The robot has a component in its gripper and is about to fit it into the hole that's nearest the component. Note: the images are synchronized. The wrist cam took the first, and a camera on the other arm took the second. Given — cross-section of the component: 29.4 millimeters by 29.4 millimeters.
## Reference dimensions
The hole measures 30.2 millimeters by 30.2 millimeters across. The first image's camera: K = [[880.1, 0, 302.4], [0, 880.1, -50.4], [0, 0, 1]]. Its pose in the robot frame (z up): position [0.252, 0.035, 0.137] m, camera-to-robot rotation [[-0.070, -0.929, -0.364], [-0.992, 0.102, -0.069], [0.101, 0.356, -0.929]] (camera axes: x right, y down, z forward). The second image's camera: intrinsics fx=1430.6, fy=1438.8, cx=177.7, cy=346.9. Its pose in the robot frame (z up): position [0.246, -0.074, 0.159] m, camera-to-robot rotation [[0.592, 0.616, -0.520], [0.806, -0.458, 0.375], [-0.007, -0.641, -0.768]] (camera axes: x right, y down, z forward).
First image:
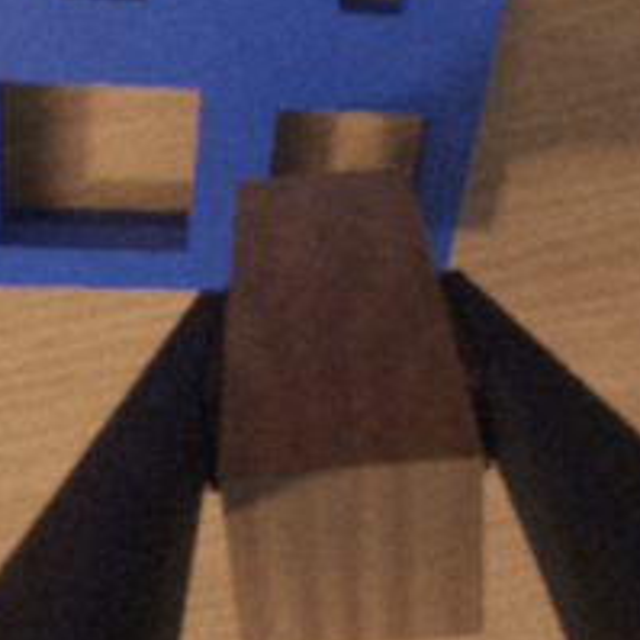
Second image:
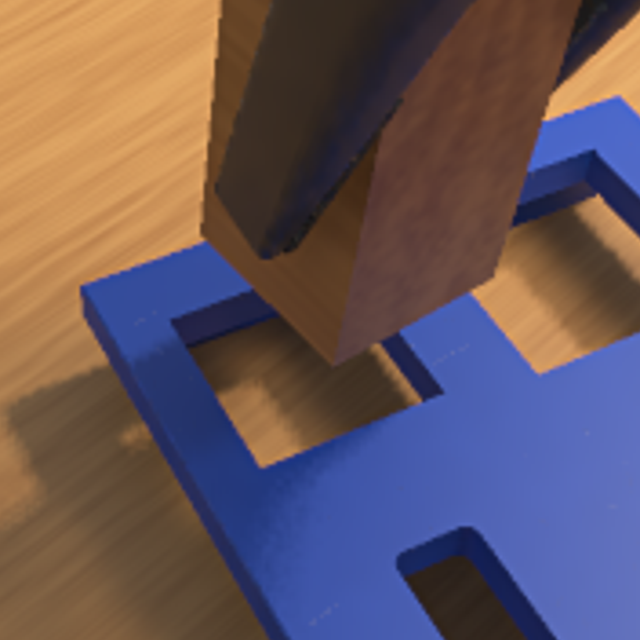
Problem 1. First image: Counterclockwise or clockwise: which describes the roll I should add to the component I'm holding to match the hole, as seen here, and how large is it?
Clockwise, 10.3°.
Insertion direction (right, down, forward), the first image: [-0.10, -0.36, 0.93]
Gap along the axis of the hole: 18 mm
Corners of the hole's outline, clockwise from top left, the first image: (276, 108), (434, 116), (409, 246), (260, 242)
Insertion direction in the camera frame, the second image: [0.01, 0.64, 0.77]
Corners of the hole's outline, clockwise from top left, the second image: (168, 320), (341, 256), (445, 393), (261, 468)
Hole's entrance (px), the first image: (345, 180)
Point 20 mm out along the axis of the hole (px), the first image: (362, 249)
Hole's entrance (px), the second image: (303, 355)
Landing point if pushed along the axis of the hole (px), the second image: (335, 338)
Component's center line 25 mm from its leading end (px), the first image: (337, 354)
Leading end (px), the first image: (326, 243)
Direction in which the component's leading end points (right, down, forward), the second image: [-0.05, 0.66, 0.75]
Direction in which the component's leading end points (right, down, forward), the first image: [-0.04, -0.34, 0.94]
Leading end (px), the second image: (345, 257)
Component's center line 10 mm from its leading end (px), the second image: (356, 205)
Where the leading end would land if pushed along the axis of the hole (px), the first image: (314, 182)
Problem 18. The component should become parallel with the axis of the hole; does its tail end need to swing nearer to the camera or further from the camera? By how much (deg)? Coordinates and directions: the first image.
1.5° further
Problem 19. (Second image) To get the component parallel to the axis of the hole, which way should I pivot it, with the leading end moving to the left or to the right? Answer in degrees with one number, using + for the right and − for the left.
3.2
